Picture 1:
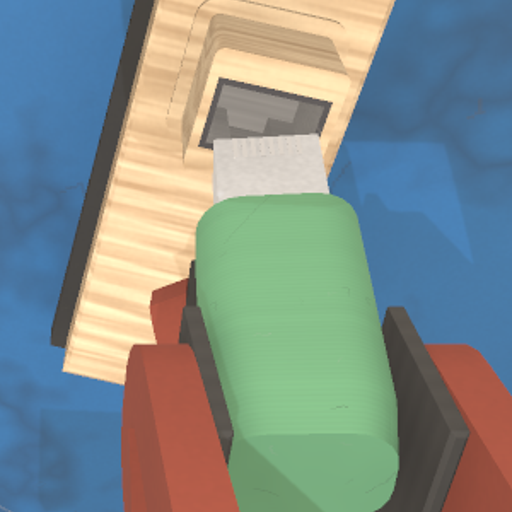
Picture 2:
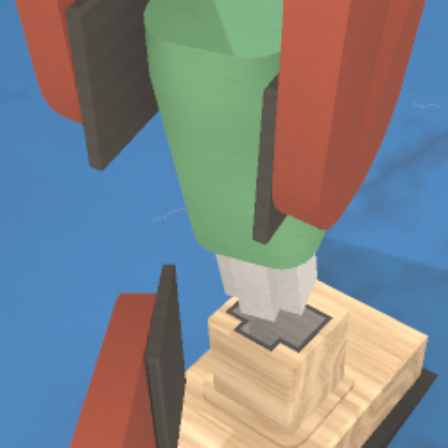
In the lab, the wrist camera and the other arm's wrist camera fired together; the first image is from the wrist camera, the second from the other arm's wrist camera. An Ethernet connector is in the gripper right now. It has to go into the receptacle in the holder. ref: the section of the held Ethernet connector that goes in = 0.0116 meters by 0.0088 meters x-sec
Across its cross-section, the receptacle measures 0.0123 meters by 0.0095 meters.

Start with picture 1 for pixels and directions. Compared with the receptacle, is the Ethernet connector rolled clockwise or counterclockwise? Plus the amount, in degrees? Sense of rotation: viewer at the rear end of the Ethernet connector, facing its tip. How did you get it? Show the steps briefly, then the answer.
Across its tip, its midline runs from (213, 162) to (315, 157)
Matched to the receptacle, that would run from (215, 150) to (312, 169)
So it's rolled about 16° counterclockwise
So: 16° counterclockwise
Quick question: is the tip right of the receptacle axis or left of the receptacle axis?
Left
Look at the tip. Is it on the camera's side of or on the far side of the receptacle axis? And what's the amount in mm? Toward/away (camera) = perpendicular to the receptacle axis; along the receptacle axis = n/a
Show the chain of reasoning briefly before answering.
Picture 1: tip at (263, 159), receptacle at (264, 124)
Picture 2: tip at (271, 286), receptacle at (278, 315)
Let g be the gap along the axis, d the offset away from picture 1's camera, and s the offset to the right in picture 1
s ≈ -0.9 mm
In picture 1 it looks 3.9 mm out along the axis: 0.34 g + 0.94 d + 0.01 s = 3.9
In picture 2 it looks 4.1 mm out along the axis: 0.69 g - 0.71 d - 0.1 s = 4.1
Solving: g = 7.4 mm, d = 1.5 mm
So: 1.5 mm to the far side
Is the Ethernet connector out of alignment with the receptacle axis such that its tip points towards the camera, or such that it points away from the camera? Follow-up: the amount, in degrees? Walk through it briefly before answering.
If it were straight, the Ethernet connector would be seen about 21° from end-on
It's seen about 35° from end-on
Its rear end leans 35 - 21 = 14° away from the camera, so its tip points towards the camera
So: 14° towards
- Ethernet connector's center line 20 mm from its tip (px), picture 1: (278, 271)
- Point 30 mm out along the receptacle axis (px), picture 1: (286, 227)
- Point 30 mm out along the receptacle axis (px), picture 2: (278, 147)
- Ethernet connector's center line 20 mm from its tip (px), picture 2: (257, 198)
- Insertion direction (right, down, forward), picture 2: [0.00, 0.67, 0.74]
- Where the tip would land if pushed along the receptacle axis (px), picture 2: (271, 321)
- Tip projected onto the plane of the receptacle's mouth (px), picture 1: (259, 138)
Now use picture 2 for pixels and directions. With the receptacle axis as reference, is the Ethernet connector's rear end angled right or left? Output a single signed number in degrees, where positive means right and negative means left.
-4
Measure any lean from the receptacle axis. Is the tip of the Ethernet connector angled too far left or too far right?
Too far right
